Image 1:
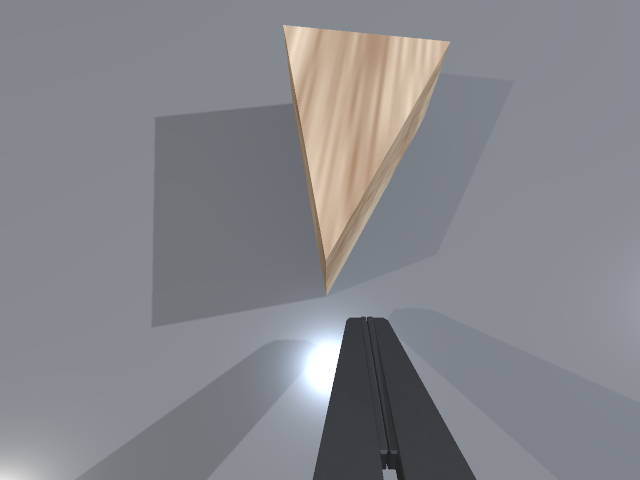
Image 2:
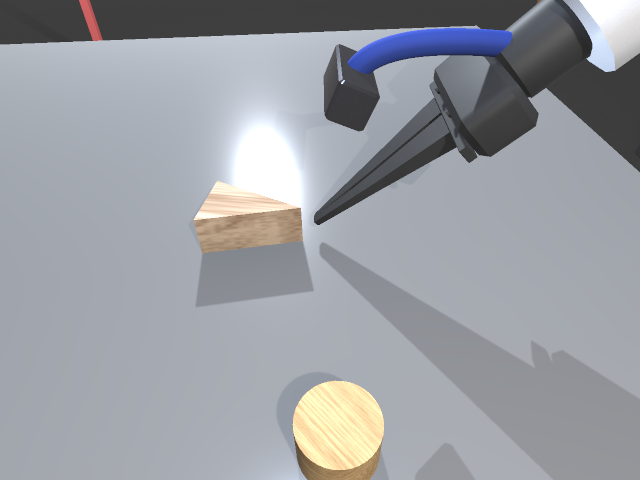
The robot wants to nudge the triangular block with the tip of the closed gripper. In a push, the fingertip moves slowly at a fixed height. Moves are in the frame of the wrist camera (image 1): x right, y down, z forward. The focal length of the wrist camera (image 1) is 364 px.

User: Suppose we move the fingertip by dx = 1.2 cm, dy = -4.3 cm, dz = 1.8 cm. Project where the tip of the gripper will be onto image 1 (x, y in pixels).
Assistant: (396, 173)

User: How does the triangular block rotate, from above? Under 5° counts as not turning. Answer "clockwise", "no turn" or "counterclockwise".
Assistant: no turn
